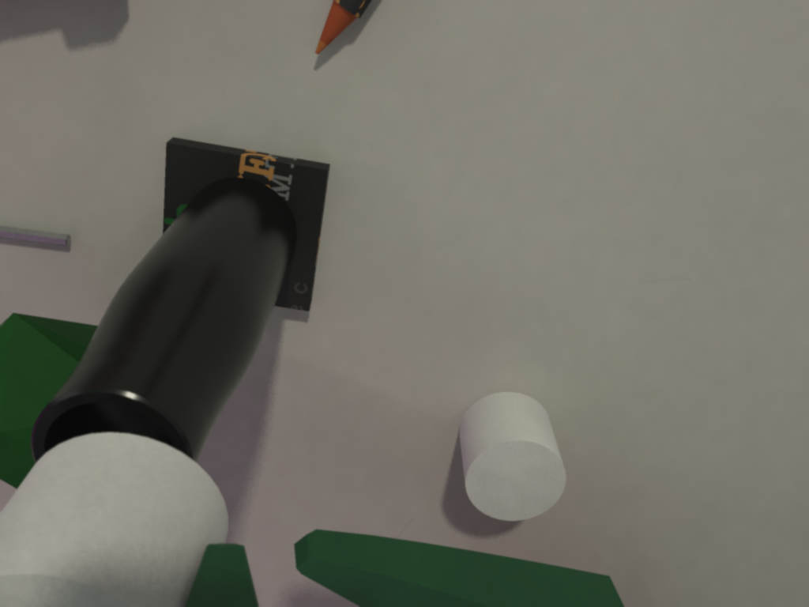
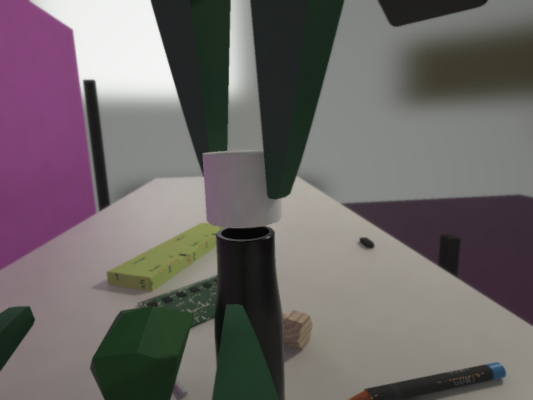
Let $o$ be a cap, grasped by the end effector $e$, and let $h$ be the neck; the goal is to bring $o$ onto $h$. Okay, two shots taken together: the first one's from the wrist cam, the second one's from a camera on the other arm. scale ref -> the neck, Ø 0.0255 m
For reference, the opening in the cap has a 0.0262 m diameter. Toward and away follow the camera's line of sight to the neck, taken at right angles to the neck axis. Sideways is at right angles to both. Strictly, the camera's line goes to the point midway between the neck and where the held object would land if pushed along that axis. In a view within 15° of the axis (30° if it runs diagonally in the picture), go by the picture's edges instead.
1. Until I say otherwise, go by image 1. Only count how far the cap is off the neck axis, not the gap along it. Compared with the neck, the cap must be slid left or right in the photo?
Left

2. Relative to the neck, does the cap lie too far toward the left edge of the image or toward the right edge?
It lies too far toward the right edge.

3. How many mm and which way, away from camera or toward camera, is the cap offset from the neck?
1.6 mm away from the camera.

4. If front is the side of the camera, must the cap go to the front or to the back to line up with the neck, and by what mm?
To the front, 1.6 mm.

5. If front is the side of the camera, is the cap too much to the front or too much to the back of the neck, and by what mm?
Too much to the back, 1.6 mm.
